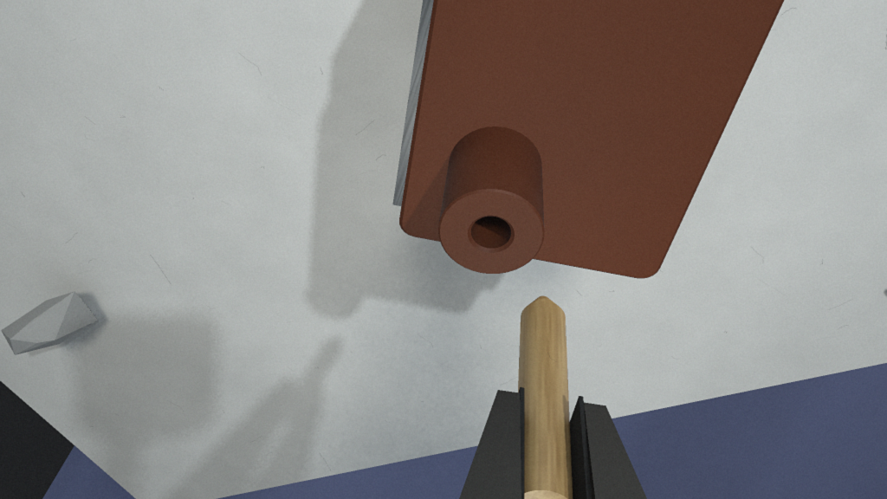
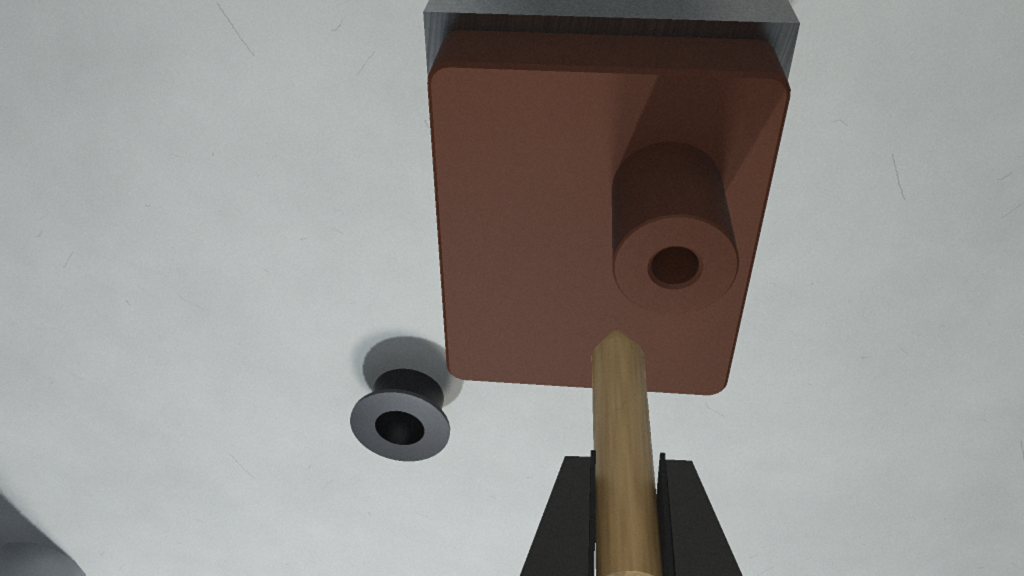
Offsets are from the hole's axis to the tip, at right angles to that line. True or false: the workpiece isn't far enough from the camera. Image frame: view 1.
False
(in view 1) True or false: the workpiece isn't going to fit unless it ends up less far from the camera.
True
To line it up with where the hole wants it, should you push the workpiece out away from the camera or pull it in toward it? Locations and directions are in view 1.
Pull in
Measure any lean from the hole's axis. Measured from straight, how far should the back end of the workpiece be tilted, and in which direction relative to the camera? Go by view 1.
2°, away from the camera
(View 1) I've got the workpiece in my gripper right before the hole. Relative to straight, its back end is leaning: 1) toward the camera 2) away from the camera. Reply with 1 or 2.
1
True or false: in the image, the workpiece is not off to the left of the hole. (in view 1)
True
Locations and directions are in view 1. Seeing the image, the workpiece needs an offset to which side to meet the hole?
The left
